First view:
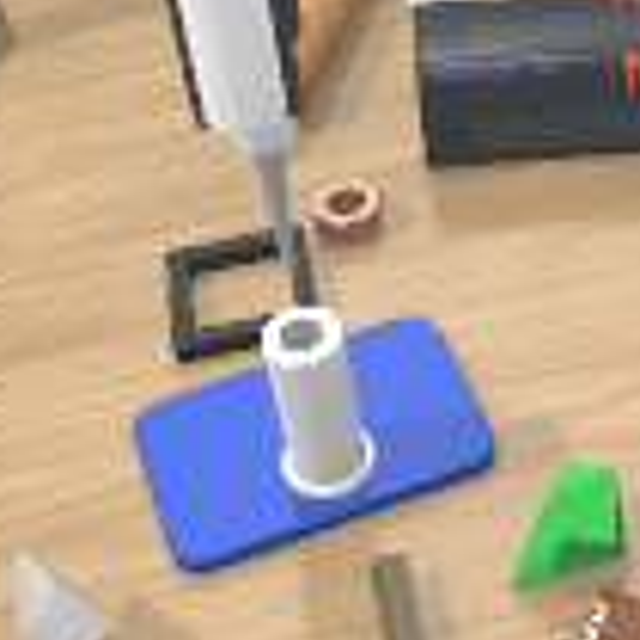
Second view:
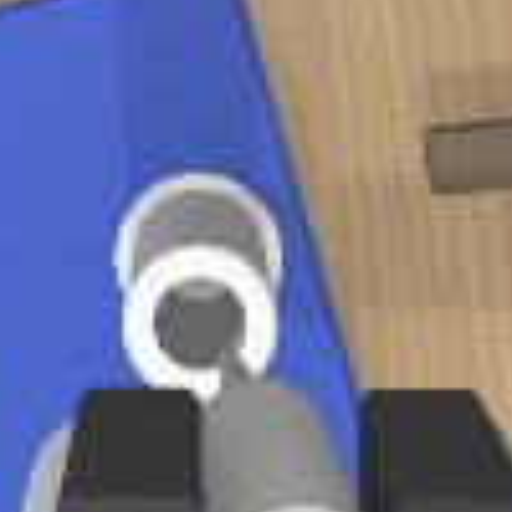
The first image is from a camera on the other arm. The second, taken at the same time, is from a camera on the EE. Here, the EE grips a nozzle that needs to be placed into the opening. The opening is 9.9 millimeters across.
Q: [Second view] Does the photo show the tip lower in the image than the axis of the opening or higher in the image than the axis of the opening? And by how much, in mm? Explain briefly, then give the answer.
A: Tip at (227, 349), opening at (200, 324)
Gap along the axis ≈ 16.1 mm
Pushed straight in, it lands at (224, 315)
Its miss has a component of 8.3 px toward the top of the picture
Scale that way ≈ 9.52 px/mm
Offset = 8.3 / 9.52 = 0.9 mm
Answer: 0.9 mm higher
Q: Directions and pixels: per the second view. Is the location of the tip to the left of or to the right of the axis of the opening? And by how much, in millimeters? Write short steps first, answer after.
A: Tip at (227, 349), opening at (200, 324)
Gap along the axis ≈ 16.1 mm
Pushed straight in, it lands at (224, 315)
Its miss has a component of 24.8 px right
Scale that way ≈ 9.36 px/mm
Offset = 24.8 / 9.36 = 2.6 mm
Answer: 2.6 mm right
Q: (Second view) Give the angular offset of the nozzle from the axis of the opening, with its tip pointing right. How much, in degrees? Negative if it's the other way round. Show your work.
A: Tip at (227, 349)
50 mm back along its center line: (269, 486)
If it were straight, that would be at (238, 497)
The difference has a component of 31.5 px right
At about 13.06 px/mm, that's 31.5 / 13.06 = 2.4 mm
Its back end leans asin(2.4 / 50) = 3° that way, so its tip points left
Answer: -3
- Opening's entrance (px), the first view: (301, 334)
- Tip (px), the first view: (293, 284)
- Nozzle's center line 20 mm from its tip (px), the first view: (278, 209)
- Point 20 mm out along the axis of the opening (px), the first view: (285, 261)
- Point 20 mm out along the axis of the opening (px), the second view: (200, 367)
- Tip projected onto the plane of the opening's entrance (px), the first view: (306, 343)
